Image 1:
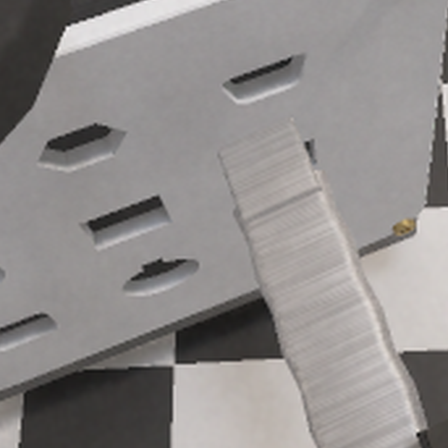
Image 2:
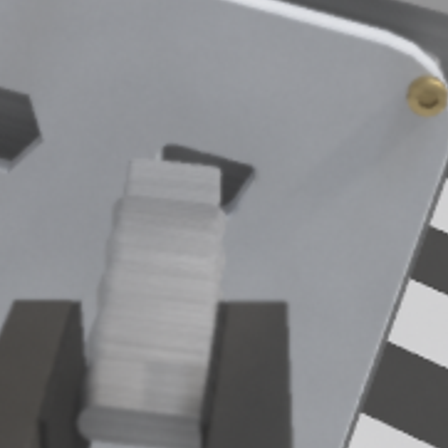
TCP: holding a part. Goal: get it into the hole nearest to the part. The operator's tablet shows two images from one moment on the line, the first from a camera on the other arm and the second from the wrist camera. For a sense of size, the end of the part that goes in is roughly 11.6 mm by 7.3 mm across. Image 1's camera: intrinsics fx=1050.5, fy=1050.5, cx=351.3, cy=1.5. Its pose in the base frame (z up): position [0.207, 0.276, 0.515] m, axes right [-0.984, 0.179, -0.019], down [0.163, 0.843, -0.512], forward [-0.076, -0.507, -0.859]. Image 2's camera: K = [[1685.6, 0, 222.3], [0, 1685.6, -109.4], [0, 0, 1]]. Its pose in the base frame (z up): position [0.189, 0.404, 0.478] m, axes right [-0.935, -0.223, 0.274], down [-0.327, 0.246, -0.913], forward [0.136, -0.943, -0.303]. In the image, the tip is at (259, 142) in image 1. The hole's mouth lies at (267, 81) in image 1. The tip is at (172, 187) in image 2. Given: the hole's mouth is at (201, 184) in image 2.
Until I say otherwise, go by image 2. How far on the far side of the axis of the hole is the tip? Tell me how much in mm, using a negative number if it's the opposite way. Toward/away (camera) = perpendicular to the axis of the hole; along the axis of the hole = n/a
-4.8

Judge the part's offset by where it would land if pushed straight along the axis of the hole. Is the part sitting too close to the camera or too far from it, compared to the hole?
Too close

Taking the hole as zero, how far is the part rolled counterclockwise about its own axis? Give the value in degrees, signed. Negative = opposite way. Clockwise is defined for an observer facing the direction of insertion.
+9

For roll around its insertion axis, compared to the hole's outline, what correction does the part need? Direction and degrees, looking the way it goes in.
Clockwise 9°

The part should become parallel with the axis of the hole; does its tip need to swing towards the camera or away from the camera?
towards

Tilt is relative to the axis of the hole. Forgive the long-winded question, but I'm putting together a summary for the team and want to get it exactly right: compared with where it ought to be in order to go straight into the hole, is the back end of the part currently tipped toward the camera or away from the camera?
Toward

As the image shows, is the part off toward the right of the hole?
No

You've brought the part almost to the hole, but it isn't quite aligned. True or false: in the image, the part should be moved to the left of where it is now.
False

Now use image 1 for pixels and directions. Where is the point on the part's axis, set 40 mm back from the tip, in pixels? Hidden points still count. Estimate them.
(366, 418)

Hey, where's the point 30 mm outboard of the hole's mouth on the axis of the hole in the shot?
(340, 264)

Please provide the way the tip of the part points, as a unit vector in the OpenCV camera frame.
[-0.37, -0.76, 0.53]

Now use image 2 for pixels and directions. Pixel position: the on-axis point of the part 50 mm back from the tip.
(148, 404)

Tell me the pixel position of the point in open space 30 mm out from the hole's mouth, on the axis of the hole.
(190, 307)

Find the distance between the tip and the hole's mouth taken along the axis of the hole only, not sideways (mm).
10.7 mm

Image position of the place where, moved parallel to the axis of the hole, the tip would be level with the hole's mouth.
(177, 148)

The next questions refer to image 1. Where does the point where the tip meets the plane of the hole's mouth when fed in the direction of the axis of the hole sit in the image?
(235, 79)

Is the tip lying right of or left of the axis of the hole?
left

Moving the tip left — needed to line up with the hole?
no
